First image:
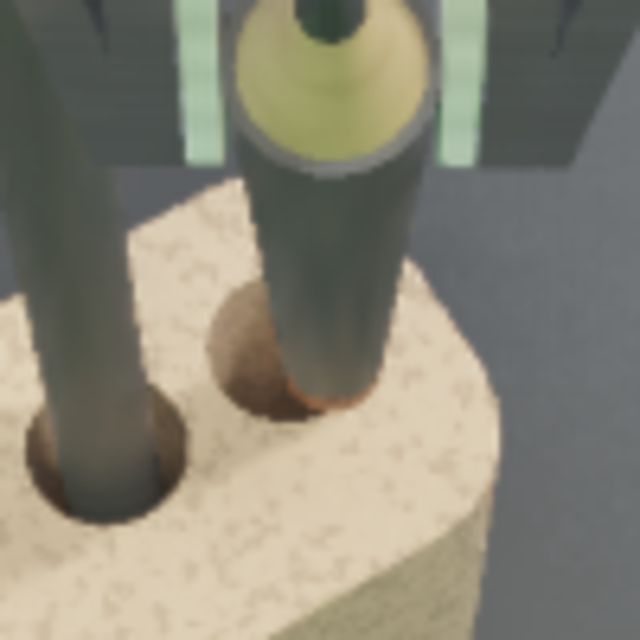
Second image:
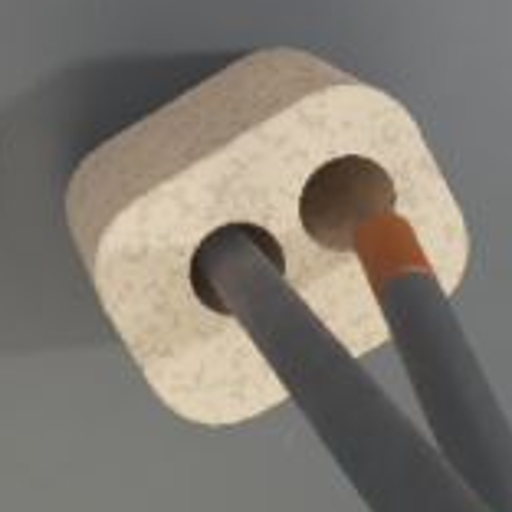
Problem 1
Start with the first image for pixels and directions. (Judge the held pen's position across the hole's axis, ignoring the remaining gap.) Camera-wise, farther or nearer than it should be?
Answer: Nearer

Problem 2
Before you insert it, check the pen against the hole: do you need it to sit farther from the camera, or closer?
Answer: Farther

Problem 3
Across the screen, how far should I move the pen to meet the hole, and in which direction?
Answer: 3.2 mm to the left

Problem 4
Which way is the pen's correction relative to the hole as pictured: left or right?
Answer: Left

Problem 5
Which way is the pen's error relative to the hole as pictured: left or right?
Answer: Right

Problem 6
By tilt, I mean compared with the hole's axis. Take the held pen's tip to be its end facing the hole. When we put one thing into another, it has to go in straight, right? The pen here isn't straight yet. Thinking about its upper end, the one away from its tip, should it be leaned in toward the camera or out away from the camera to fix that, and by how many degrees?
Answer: Out away from the camera, 17 degrees.
